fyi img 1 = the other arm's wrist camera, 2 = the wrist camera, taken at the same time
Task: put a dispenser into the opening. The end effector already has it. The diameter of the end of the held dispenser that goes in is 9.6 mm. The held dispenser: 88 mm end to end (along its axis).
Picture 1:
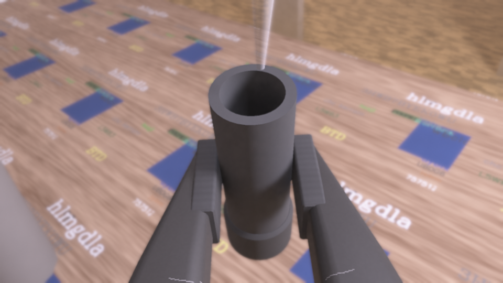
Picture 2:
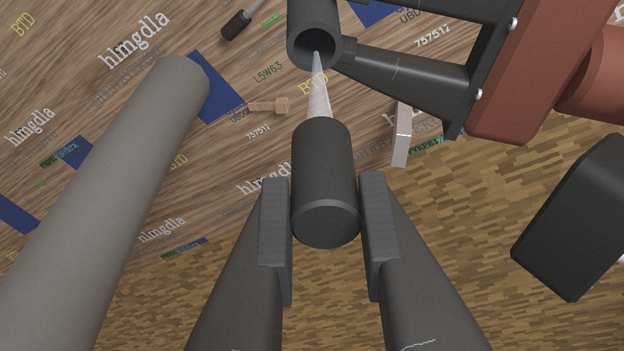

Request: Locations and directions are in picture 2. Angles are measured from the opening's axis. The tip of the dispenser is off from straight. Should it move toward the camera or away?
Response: toward
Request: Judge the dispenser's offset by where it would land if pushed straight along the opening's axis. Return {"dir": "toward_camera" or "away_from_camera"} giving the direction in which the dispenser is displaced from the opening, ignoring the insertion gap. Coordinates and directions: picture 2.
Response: {"dir": "toward_camera"}
